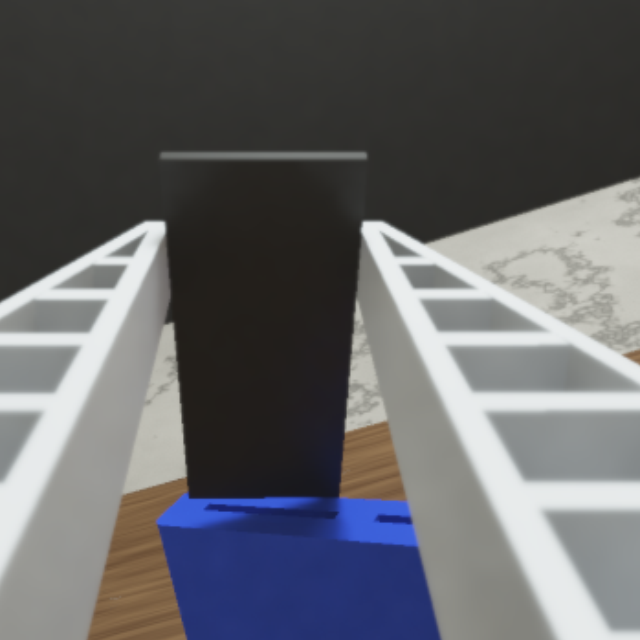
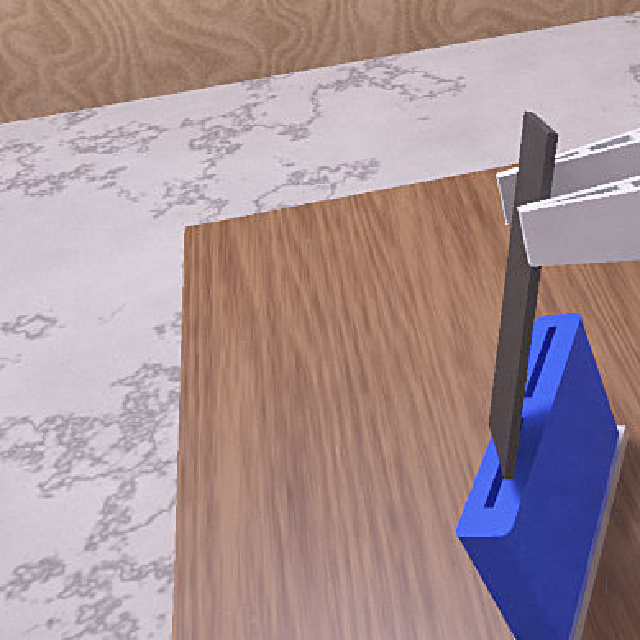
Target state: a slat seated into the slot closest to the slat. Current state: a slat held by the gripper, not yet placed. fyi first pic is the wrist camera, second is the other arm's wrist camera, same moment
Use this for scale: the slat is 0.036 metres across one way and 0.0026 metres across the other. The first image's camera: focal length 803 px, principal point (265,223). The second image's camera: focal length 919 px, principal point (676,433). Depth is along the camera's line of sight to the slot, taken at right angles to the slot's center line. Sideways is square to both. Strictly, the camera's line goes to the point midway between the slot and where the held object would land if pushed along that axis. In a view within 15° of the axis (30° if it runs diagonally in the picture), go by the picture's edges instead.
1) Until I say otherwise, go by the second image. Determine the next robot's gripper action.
Tilt the slat's rear end 28 deg to the left and 10 deg nearer to the camera, pivoting on its tip. Twist it 25 deg clockwise, as seen from its rear end. Then push it straight in.
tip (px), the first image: (263,494)
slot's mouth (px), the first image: (268,510)
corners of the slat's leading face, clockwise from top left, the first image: (189,489), (338,489), (339,498), (188,498)
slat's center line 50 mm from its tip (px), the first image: (263,341)
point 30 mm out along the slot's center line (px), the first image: (241,394)
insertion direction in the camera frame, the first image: [0.21, 0.97, 0.14]
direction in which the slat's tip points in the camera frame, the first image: [0.00, 0.82, 0.58]
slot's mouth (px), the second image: (504,461)
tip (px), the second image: (500,451)
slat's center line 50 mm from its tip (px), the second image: (520,288)
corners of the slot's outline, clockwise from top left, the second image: (515,418), (524,418), (493,507), (483,508)
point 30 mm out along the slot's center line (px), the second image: (470,386)
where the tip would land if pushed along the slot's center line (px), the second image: (505,461)
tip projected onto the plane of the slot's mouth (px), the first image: (267,511)
